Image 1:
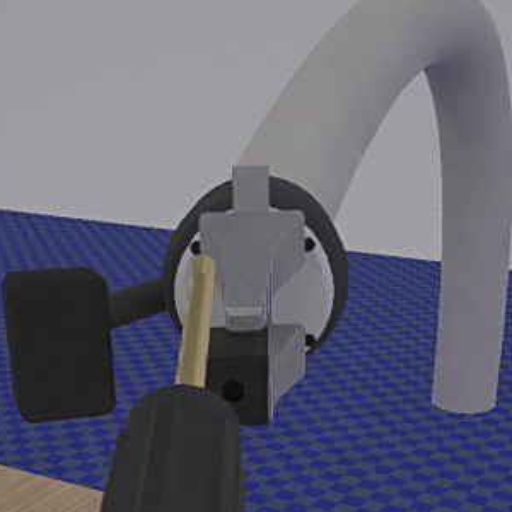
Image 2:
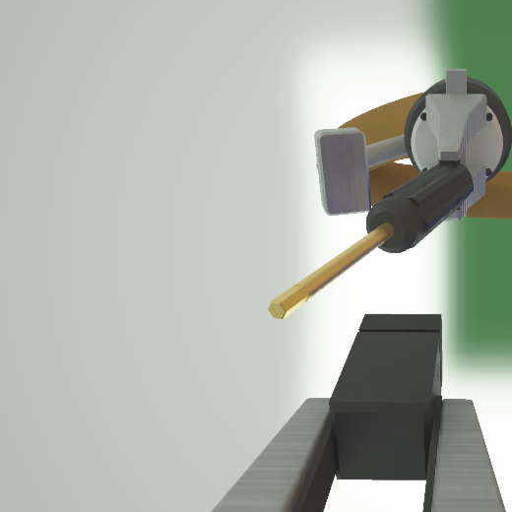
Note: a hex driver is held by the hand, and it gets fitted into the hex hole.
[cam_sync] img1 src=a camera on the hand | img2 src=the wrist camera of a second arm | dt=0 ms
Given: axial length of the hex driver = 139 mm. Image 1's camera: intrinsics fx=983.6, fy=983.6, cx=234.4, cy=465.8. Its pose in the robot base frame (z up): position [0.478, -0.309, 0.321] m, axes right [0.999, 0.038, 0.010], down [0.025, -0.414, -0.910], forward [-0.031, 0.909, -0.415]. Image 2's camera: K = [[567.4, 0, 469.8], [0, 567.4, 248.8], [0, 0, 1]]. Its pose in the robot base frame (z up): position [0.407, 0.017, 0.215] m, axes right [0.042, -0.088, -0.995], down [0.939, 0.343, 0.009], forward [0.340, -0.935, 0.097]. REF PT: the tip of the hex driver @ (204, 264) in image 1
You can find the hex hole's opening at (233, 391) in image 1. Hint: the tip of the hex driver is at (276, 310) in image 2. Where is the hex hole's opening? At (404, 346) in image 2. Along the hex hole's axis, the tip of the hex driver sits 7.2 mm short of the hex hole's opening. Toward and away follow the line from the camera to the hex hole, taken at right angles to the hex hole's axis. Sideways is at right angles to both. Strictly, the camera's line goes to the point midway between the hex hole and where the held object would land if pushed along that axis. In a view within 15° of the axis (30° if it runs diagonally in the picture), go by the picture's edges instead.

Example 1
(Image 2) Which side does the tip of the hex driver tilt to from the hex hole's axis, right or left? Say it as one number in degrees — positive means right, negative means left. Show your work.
Tip at (276, 310)
50 mm back along its center line: (369, 243)
If it were straight, that would be at (328, 240)
The difference has a component of 38.6 px right
At about 3.25 px/mm, that's 38.6 / 3.25 = 11.9 mm
Its rear end leans asin(11.9 / 50) = 14° that way, so its tip points left
Answer: -14
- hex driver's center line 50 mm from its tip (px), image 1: (190, 381)
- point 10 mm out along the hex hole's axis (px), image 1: (231, 403)
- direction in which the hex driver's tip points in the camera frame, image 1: [0.03, -0.58, 0.82]
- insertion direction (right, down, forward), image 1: [0.04, -0.34, 0.94]
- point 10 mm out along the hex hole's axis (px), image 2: (409, 325)
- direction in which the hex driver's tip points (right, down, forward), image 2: [-0.27, 0.33, -0.91]
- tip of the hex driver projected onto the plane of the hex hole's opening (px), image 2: (265, 325)
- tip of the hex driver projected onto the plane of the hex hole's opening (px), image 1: (206, 260)
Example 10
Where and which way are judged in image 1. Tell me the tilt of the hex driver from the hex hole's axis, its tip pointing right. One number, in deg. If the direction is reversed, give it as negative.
-1
